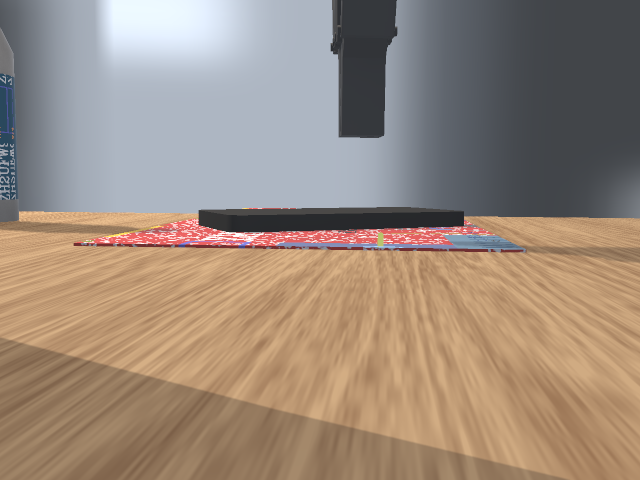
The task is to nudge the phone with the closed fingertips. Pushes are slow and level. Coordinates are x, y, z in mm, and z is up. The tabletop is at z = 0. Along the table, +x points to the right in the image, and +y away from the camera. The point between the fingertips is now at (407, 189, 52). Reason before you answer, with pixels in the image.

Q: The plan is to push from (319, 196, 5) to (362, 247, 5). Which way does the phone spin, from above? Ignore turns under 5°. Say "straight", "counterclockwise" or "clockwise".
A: Center of mass: (332, 217)
Path: (191, 226) to (279, 221)
Looking along the push, its line passes 2 mm left of the center of mass.
That leaves almost no lever to turn it.
Answer: straight
